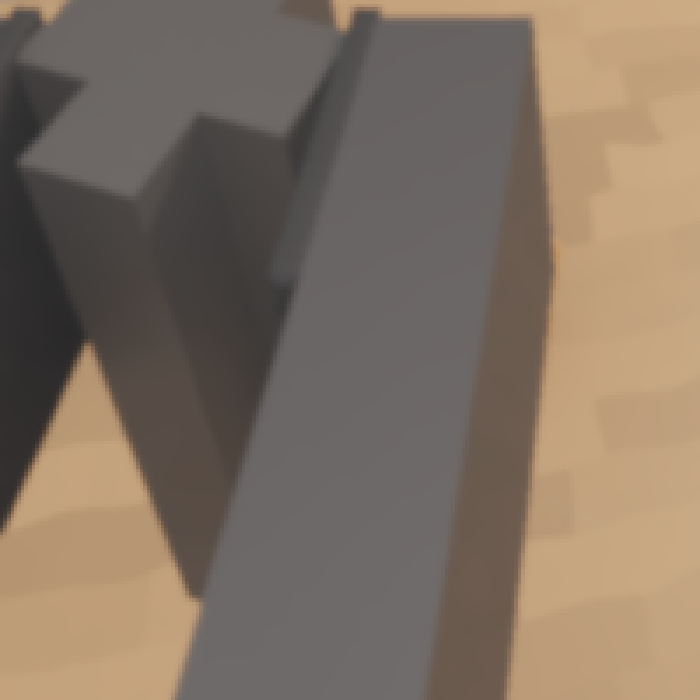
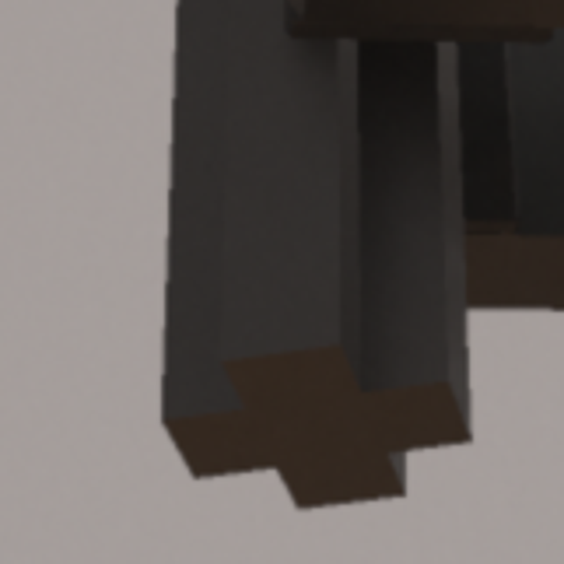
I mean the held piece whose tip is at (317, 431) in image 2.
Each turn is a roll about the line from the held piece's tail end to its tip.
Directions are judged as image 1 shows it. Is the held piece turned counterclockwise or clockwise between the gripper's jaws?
Clockwise
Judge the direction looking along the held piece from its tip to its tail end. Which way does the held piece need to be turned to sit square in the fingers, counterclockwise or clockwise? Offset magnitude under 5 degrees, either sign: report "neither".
Clockwise
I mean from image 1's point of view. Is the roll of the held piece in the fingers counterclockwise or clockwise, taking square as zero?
Clockwise
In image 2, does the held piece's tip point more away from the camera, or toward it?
Toward
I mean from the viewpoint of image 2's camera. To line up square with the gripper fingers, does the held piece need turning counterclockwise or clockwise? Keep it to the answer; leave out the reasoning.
Clockwise
